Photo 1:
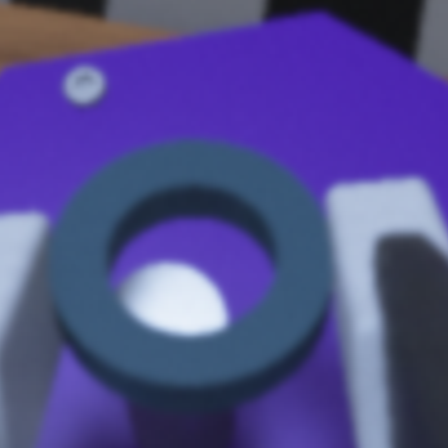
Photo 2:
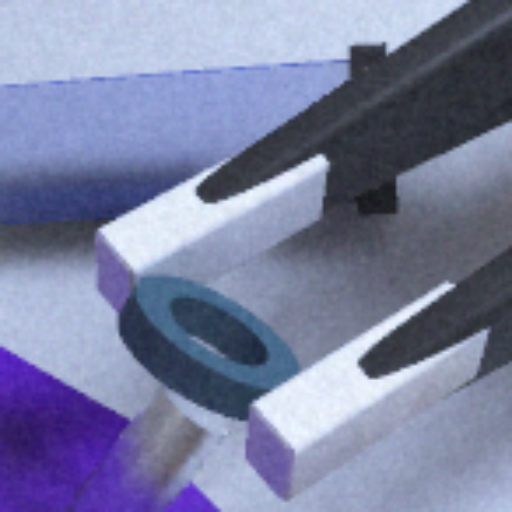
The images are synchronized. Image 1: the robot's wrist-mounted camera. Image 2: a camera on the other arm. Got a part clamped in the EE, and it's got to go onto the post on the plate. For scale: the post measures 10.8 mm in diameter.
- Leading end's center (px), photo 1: (192, 288)
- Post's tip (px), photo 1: (163, 320)
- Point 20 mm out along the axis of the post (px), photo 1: (141, 218)
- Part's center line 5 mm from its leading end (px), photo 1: (191, 256)
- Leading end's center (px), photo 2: (199, 363)
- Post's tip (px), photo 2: (195, 406)
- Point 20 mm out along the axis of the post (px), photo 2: (289, 287)
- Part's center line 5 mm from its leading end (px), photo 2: (218, 332)
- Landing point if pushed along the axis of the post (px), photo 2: (178, 390)
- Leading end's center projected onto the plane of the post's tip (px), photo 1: (196, 309)
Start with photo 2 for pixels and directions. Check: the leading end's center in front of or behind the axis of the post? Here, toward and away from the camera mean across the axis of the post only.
Behind
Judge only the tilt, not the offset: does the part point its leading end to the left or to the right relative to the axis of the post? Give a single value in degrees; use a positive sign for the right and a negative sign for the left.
6.0
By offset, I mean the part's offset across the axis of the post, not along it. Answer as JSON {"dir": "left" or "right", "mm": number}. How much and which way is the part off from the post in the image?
{"dir": "left", "mm": 3.0}
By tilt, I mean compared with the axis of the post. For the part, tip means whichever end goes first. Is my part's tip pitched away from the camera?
Yes.
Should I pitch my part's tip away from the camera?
No.
